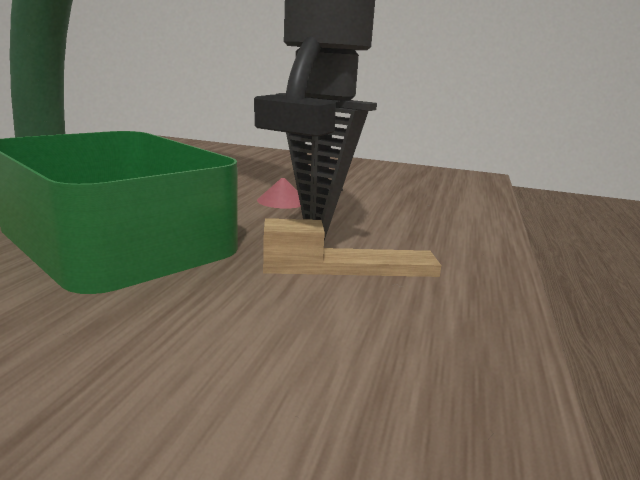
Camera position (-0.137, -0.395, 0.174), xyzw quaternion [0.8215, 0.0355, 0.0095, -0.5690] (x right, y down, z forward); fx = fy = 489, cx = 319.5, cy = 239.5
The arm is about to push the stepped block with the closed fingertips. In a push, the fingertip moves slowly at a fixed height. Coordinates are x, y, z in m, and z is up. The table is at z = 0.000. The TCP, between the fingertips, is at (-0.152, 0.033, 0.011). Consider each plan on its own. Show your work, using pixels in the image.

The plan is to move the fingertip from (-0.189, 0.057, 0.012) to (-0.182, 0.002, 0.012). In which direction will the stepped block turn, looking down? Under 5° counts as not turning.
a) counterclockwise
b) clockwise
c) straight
Center of mass: (325, 252)
Path: (280, 229) to (280, 250)
Looking along the push, its line passes 0.040 m right of the center of mass.
Pushing on the right turns it counterclockwise.
Answer: a

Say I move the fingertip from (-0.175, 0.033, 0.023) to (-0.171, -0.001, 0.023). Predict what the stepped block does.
Center of mass: (325, 252)
Path: (292, 228) to (293, 241)
Looking along the push, its line passes 0.029 m right of the center of mass.
Pushing on the right turns it counterclockwise.
Answer: It slides, and turns counterclockwise by about 20° (seen from above).

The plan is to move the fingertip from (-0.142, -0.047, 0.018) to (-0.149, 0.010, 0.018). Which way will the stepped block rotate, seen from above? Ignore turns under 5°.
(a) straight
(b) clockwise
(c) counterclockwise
Center of mass: (325, 252)
Path: (324, 270) to (318, 243)
Looking along the push, its line passes 0.005 m left of the center of mass.
Pushing on the left turns it clockwise.
Answer: b

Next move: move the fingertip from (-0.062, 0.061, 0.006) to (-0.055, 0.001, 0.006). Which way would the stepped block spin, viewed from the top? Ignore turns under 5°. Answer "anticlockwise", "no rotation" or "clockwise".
Center of mass: (325, 252)
Path: (408, 243) to (424, 268)
Looking along the push, its line passes 0.087 m left of the center of mass.
Pushing on the left turns it clockwise.
Answer: clockwise

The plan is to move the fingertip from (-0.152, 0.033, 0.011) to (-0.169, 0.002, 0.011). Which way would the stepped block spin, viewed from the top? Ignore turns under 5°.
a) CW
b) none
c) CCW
Center of mass: (325, 252)
Path: (316, 241) to (295, 253)
Looking along the push, its line passes 0.023 m right of the center of mass.
Pushing on the right turns it counterclockwise.
Answer: c
